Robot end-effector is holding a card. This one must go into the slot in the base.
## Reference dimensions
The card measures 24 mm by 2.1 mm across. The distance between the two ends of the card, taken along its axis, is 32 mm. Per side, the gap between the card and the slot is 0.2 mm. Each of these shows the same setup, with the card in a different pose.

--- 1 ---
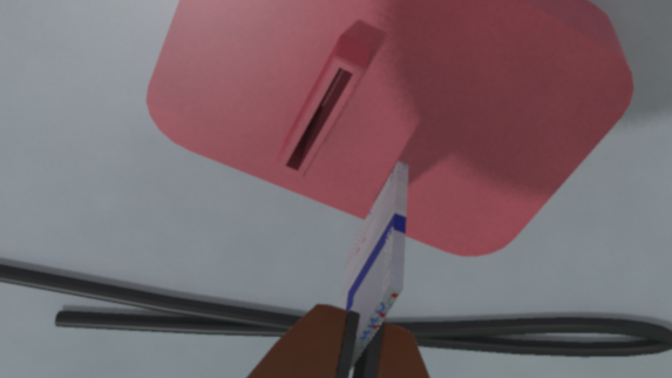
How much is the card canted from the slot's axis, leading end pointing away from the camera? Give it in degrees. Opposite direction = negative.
6

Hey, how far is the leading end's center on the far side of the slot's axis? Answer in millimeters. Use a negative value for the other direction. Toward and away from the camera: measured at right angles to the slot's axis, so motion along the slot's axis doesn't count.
17

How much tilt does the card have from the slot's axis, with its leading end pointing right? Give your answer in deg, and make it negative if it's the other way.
-1

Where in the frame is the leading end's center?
(376, 208)

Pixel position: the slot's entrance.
(317, 122)

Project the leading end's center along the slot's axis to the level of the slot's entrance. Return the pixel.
(377, 204)

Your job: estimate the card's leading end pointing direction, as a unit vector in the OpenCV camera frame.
[-0.07, -0.52, 0.85]

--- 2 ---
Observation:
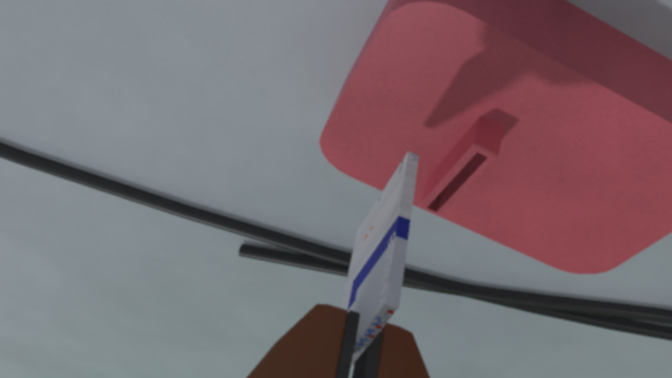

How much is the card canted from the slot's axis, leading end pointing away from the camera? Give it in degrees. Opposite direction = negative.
10

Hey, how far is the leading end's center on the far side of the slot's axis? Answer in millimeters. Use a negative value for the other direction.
-7

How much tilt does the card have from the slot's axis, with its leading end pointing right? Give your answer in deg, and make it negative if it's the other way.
-7

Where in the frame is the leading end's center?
(386, 193)

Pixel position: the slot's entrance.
(455, 184)

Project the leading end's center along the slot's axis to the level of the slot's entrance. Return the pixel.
(402, 147)

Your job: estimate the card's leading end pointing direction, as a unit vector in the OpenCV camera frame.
[0.01, -0.65, 0.76]

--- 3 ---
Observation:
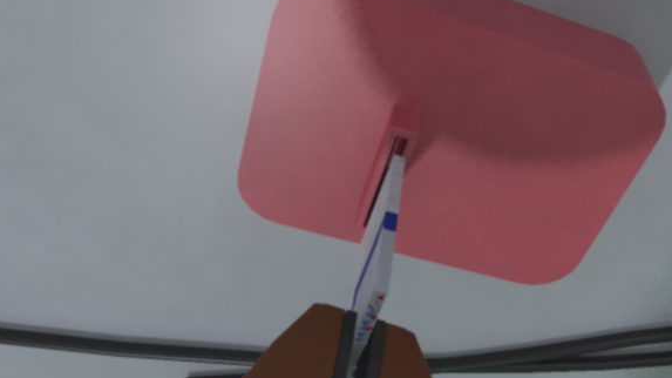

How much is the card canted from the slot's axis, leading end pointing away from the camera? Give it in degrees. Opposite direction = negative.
0

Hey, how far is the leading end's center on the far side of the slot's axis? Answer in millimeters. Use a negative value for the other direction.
0

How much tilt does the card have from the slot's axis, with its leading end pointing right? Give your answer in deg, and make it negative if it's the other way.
0

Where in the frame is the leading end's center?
(381, 203)

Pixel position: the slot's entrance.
(384, 184)

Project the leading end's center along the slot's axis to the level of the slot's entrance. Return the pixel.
(384, 185)

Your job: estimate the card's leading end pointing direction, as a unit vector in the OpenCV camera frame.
[-0.02, -0.57, 0.82]

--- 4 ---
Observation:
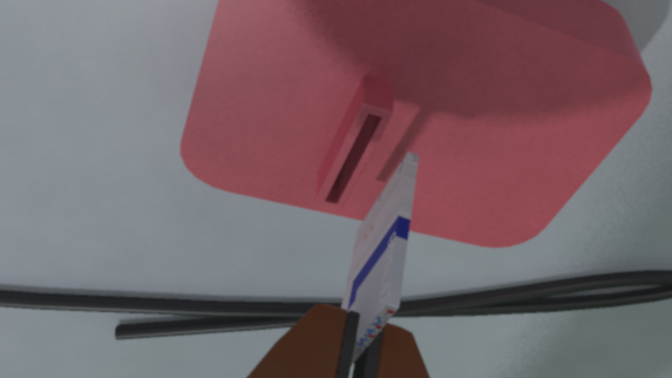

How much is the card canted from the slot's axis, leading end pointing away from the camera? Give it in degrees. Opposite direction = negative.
3

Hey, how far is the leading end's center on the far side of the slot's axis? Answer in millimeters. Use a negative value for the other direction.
7

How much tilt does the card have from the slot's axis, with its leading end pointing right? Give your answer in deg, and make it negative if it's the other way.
7

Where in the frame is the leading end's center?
(386, 193)

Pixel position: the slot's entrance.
(351, 161)

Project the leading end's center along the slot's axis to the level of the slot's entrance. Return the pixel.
(386, 187)

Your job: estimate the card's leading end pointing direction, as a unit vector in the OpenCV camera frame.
[0.01, -0.65, 0.76]

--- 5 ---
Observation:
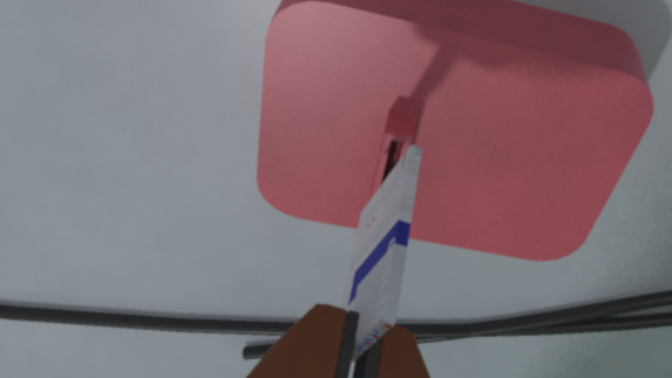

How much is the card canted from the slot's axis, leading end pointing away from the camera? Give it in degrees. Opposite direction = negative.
-9

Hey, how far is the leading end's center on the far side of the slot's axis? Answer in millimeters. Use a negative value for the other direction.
-13

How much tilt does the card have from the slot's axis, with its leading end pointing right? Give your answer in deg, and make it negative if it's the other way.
1

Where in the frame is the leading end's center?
(389, 181)

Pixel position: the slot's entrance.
(387, 183)

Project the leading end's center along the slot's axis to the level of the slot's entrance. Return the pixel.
(397, 136)

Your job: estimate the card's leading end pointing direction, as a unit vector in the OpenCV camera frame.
[0.05, -0.75, 0.66]

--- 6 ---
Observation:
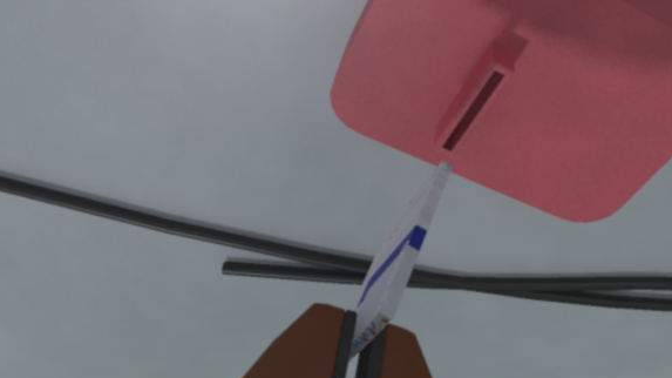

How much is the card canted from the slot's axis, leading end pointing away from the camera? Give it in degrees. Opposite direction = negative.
-2

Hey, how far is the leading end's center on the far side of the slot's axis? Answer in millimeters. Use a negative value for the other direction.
2

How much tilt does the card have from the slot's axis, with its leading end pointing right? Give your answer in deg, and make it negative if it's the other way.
11

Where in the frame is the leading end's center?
(418, 198)

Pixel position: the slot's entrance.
(471, 112)

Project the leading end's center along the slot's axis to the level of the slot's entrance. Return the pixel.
(431, 114)

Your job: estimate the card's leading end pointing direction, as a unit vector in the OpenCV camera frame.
[0.22, -0.63, 0.75]

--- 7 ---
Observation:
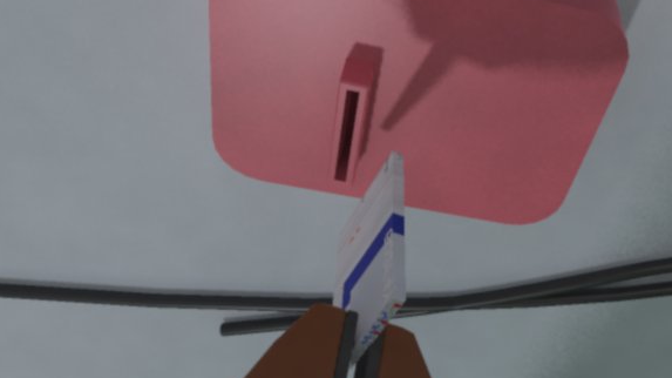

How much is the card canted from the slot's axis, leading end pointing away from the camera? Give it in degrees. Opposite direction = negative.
3

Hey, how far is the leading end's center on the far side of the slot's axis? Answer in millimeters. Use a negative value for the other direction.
2

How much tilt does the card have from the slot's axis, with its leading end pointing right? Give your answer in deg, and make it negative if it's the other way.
-6

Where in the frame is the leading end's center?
(369, 195)

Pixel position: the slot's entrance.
(346, 138)

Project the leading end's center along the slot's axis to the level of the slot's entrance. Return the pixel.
(378, 153)

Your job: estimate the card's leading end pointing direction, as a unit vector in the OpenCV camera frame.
[-0.11, -0.63, 0.77]

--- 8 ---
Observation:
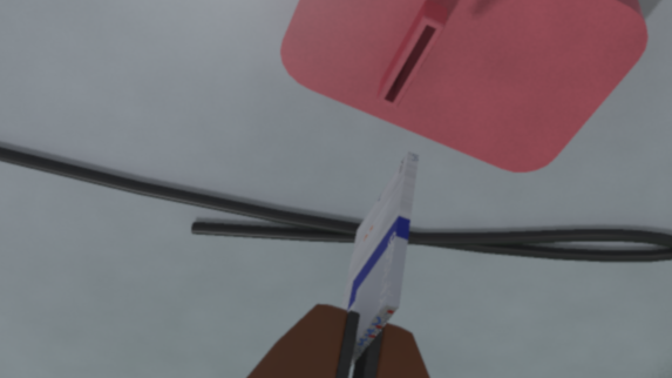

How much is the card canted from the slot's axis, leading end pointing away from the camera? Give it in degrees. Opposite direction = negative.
0

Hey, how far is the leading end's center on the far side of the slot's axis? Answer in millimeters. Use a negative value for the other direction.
0

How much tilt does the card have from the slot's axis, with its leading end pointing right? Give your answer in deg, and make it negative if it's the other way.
0

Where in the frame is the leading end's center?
(386, 193)

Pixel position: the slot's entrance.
(409, 65)

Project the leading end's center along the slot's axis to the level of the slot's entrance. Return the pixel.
(409, 65)

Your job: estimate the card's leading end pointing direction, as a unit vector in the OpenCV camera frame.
[0.01, -0.65, 0.76]
